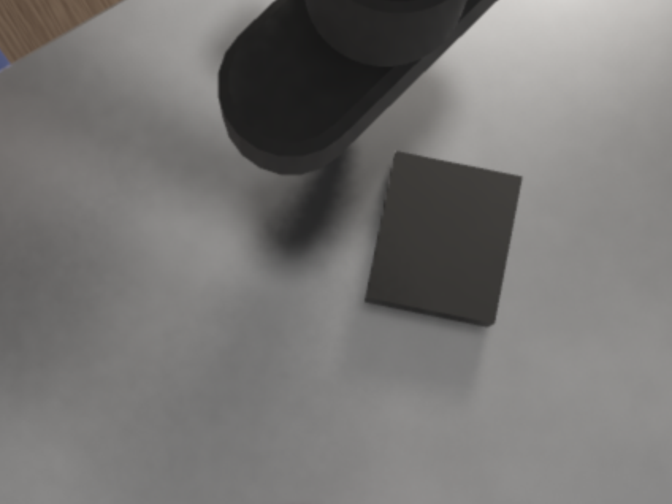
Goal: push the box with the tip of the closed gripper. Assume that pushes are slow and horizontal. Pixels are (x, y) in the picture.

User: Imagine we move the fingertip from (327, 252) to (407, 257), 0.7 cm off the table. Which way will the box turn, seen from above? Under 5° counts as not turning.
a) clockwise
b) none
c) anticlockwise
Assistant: c
